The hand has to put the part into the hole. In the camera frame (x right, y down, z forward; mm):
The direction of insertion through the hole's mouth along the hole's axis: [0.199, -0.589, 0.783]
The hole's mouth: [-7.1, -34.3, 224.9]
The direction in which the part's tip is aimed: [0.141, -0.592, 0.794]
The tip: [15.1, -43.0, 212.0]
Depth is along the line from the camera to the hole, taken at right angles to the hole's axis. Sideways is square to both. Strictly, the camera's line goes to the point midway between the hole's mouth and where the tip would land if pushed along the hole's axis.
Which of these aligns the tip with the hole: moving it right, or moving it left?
left
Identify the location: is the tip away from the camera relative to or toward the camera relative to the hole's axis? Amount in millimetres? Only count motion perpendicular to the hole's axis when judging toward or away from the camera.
toward, 21.4 mm
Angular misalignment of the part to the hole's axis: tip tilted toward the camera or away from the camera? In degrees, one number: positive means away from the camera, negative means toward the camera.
1
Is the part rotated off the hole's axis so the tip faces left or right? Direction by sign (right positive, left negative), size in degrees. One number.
-3
